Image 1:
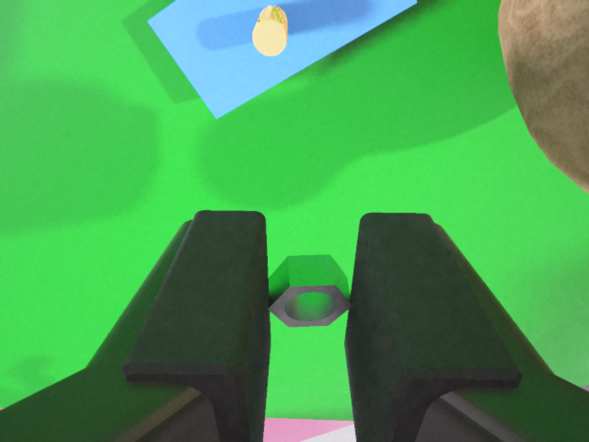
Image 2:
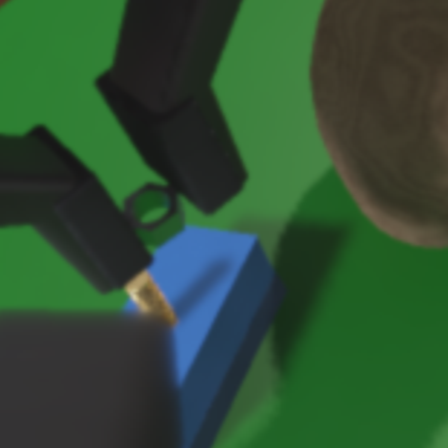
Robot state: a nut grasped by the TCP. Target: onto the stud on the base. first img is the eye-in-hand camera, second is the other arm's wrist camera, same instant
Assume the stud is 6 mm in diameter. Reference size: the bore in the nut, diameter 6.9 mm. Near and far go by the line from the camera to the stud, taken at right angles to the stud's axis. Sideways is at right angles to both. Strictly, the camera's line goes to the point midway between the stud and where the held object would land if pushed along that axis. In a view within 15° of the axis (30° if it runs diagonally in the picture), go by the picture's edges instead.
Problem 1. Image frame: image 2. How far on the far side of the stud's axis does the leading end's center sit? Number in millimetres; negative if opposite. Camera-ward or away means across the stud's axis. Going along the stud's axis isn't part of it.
-23.4
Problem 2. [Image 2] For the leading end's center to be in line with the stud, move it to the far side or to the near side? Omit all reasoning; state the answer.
far side
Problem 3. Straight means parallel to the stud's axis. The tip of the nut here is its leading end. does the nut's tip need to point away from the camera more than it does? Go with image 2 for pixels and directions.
no
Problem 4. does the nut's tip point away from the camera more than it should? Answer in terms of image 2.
yes
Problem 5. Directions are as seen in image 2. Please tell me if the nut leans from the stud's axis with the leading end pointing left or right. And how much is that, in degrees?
4° left
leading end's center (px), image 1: x=307, y=275
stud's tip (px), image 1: x=269, y=38
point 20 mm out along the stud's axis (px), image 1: x=263, y=70
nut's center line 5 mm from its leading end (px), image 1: x=310, y=307
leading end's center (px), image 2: x=158, y=224
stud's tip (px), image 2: x=136, y=279
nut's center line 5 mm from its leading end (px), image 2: x=150, y=206
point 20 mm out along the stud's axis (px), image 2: x=96, y=218
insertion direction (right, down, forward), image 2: [0.27, 0.55, 0.79]
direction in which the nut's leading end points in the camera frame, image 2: [0.16, 0.51, 0.85]
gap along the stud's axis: 31.2 mm
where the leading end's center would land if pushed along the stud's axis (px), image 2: x=219, y=326
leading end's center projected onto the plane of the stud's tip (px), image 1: x=300, y=167
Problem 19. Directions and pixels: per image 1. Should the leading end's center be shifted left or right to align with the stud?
left
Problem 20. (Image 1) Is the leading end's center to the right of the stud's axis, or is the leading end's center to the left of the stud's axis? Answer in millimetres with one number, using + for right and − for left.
5.7
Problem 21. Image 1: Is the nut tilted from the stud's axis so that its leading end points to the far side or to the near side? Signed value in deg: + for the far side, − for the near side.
-7
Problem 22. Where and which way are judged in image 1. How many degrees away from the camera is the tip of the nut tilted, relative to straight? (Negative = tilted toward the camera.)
-7°
